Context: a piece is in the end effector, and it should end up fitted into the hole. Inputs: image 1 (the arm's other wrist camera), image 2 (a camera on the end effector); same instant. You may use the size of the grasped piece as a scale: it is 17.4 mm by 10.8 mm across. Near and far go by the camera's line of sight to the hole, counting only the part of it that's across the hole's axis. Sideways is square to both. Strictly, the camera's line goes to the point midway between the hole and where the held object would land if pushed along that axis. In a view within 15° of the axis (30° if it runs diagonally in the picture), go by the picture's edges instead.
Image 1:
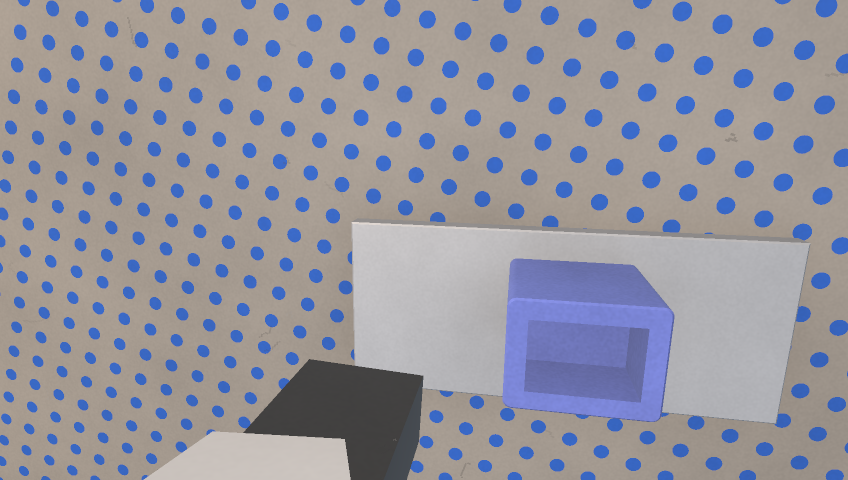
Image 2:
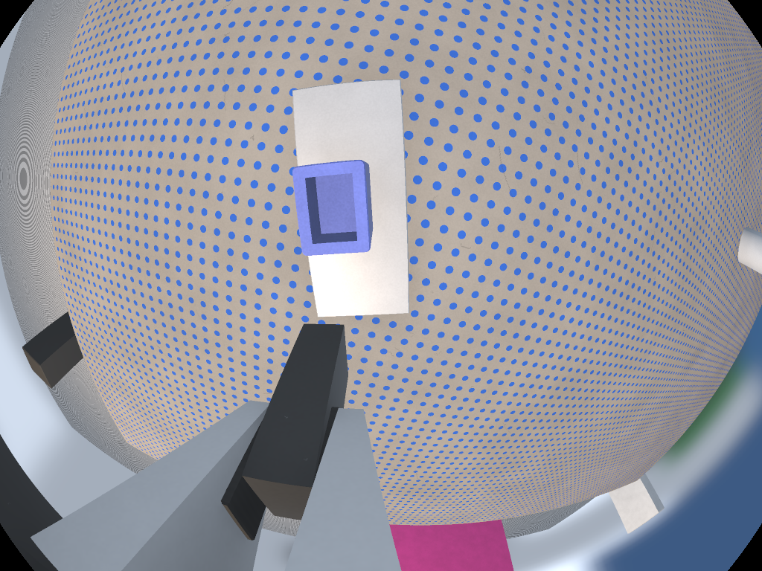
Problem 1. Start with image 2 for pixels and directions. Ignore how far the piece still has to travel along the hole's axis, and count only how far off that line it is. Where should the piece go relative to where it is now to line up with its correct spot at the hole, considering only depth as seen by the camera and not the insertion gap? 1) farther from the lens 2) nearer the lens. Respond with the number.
2
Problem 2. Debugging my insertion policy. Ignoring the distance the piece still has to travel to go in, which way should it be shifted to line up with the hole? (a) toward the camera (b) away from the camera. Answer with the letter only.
a
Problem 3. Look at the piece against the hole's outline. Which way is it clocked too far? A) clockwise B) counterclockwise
A
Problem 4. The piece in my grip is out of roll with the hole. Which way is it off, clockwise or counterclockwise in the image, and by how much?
Clockwise, by 3°.
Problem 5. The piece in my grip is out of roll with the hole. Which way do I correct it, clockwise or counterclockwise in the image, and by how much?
Counterclockwise, by 3°.
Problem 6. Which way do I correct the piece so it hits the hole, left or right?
left
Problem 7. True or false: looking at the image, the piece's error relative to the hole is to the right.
True
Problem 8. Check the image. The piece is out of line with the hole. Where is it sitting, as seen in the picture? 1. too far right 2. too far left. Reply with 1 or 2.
1
